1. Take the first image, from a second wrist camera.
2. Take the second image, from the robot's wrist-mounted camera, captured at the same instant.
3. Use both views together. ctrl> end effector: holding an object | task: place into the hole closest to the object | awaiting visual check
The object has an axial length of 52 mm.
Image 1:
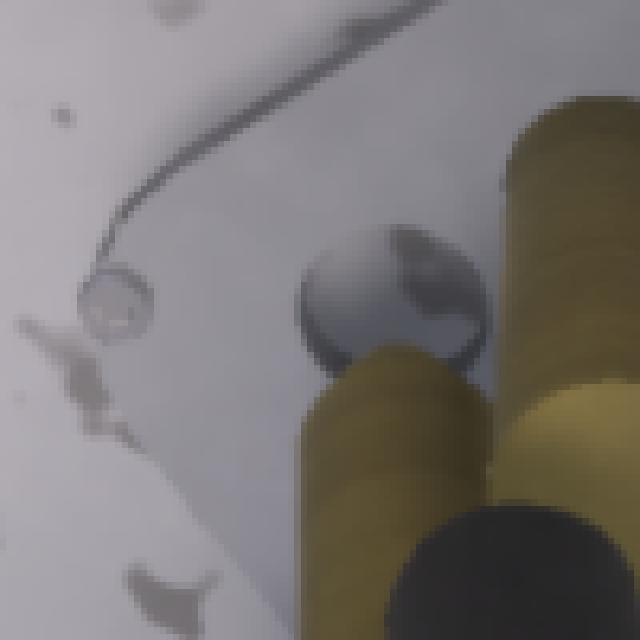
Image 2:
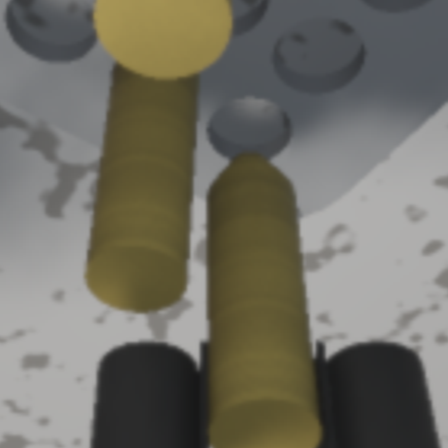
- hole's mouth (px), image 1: (393, 313)
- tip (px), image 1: (396, 381)
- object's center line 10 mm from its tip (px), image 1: (403, 469)
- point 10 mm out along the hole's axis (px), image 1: (384, 382)
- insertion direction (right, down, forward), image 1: [0.11, -0.31, 0.94]
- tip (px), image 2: (249, 168)
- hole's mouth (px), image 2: (249, 131)
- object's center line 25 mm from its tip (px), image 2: (255, 278)
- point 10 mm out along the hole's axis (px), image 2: (248, 176)
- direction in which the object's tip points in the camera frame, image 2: [0.00, -0.74, 0.67]
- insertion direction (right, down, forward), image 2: [0.04, -0.82, 0.57]
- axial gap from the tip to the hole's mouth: 0.0092 m
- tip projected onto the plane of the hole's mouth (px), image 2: (249, 127)
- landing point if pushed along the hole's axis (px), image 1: (404, 318)
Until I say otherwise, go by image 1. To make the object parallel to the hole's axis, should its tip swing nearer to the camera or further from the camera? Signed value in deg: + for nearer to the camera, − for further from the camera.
-4
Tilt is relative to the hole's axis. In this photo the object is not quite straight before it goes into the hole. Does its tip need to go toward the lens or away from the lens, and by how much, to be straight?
Away from the lens, 4°
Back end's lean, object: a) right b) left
a
